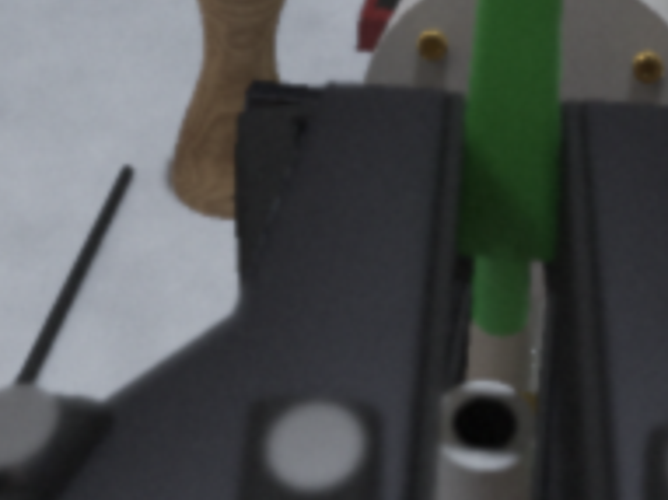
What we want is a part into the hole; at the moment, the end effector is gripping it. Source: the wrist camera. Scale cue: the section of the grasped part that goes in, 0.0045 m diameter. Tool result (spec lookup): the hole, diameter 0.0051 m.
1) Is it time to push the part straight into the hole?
No. Swing the part's tail end 5° towards the camera, pivoting on its tip. Shift the part 1 mm left and 2 mm towards the camera. Then guide it straight in.
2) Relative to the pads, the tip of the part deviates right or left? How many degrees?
1° right
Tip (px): (500, 318)
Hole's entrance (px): (484, 423)
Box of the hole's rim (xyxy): [453, 397, 515, 450]
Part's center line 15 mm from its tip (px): (510, 149)
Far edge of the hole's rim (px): (486, 397)
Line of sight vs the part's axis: 51°
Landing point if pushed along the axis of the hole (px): (493, 407)
